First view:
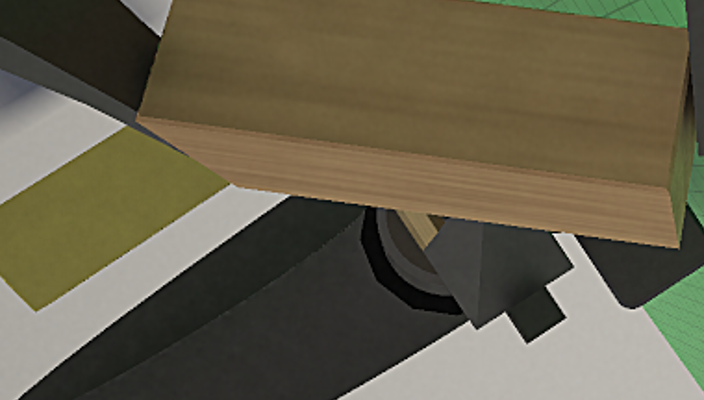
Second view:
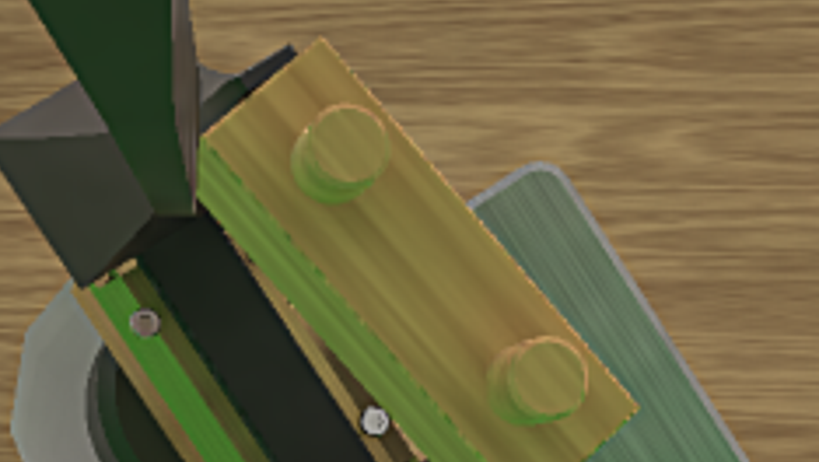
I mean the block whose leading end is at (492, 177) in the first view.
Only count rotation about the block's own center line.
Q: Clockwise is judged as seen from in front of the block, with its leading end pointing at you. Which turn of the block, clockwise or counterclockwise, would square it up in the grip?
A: clockwise

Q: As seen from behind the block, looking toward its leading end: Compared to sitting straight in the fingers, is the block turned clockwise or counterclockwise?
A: clockwise

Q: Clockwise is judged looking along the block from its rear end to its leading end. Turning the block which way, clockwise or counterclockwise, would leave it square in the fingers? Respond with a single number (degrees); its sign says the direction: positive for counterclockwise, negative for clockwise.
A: 8
